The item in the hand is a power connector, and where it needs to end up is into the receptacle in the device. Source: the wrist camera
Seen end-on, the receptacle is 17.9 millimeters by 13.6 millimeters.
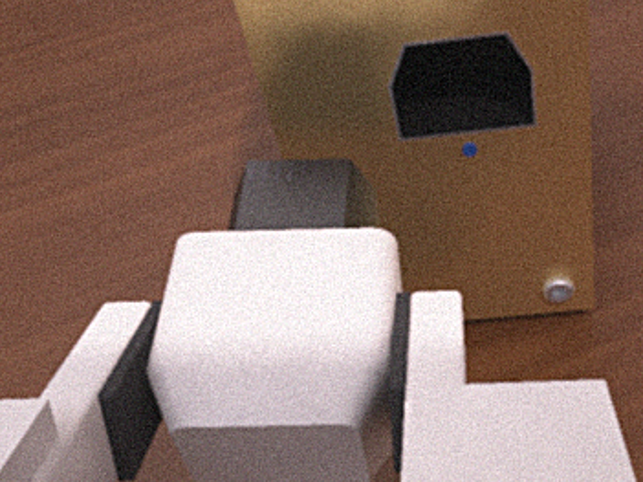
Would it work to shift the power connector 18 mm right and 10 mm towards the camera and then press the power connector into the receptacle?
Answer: No. Swing the power connector's back end 7.4° towards the camera, pivoting on its tip. Turn it 5.7° counterclockwise, as seen from its back end. Then make that move, and push it straight in.
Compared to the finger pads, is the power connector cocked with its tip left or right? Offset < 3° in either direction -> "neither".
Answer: neither
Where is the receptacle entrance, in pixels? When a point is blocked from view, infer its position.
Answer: (461, 87)
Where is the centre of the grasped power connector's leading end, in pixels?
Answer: (306, 196)
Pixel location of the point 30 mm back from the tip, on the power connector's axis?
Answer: (281, 404)
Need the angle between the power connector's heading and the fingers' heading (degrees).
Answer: 24.4°
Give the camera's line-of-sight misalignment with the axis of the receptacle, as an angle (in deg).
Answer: 31.6°
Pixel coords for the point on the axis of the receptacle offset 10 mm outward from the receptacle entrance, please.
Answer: (463, 132)
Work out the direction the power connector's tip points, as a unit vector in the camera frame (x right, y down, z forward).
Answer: [-0.01, -0.78, 0.63]
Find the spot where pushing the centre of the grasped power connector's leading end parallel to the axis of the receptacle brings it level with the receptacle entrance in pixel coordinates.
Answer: (316, 140)
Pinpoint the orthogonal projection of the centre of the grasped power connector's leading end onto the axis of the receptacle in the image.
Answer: (463, 142)
